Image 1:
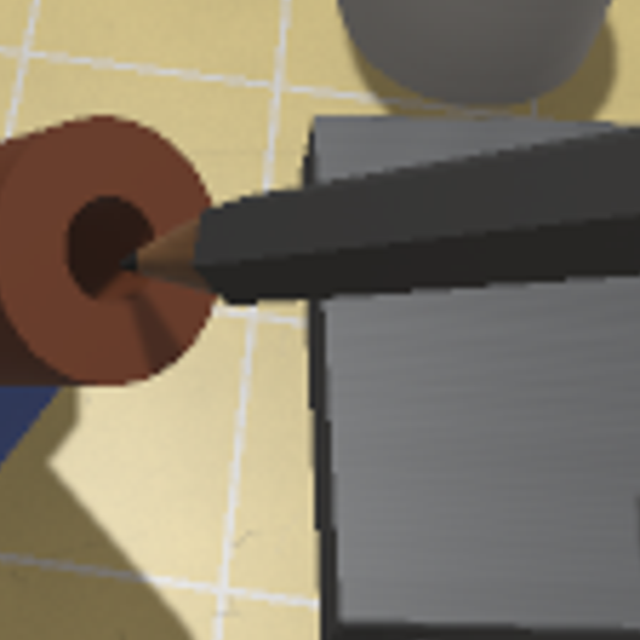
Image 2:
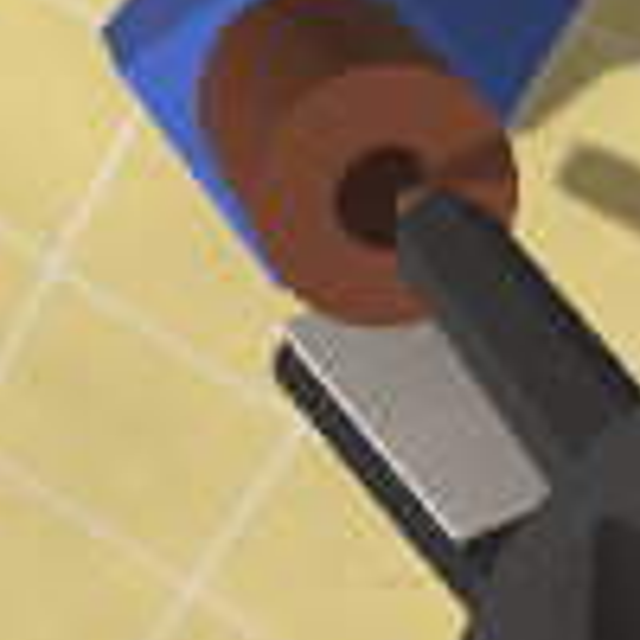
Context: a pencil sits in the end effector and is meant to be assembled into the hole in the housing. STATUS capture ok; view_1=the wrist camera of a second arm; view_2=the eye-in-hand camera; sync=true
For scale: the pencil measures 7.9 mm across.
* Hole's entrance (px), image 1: (111, 249)
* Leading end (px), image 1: (123, 264)
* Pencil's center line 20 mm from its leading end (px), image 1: (278, 245)
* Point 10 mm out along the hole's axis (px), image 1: (182, 239)
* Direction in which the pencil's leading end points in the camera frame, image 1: [-0.51, 0.11, 0.85]
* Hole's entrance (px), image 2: (387, 198)
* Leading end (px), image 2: (404, 188)
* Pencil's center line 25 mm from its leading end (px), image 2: (470, 273)
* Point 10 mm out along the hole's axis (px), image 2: (411, 230)
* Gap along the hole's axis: 0 mm
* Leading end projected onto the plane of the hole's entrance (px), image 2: (404, 188)
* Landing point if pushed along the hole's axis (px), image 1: (122, 264)

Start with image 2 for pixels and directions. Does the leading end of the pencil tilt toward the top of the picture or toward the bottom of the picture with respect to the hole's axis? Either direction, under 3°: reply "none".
none

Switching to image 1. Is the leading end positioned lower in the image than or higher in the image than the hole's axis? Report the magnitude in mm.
1 mm lower
